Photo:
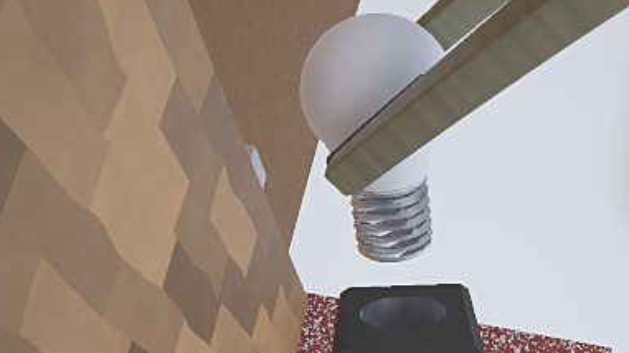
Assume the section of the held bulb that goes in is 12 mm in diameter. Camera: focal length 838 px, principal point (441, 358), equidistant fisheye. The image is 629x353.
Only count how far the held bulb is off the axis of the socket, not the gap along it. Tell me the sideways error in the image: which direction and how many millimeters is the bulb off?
Left, 1 mm
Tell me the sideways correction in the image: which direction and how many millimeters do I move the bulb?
Right, 1 mm
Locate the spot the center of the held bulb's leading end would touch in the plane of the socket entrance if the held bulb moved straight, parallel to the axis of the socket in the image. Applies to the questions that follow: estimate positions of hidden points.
(397, 304)
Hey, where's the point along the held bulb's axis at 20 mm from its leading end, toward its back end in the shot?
(380, 123)
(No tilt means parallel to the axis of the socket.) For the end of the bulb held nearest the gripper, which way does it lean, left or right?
left
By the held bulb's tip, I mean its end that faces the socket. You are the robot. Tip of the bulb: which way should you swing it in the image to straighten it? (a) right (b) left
b
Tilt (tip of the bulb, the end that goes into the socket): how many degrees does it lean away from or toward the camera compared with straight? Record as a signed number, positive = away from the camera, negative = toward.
11°
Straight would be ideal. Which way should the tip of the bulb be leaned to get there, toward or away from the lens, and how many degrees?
Toward the lens, 11°
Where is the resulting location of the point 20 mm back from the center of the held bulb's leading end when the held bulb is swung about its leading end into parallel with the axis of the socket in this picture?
(391, 116)
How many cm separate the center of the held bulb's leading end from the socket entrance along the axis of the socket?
1.0 cm
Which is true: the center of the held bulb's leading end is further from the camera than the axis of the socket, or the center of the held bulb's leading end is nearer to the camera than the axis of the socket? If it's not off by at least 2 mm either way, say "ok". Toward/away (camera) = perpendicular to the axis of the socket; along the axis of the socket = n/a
Further
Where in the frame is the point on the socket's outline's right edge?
(446, 310)
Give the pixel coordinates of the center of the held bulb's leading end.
(395, 244)
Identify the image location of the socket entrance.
(402, 312)
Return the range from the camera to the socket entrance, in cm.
13.0 cm
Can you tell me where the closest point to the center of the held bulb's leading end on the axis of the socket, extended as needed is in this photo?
(400, 251)
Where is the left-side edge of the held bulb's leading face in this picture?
(358, 248)
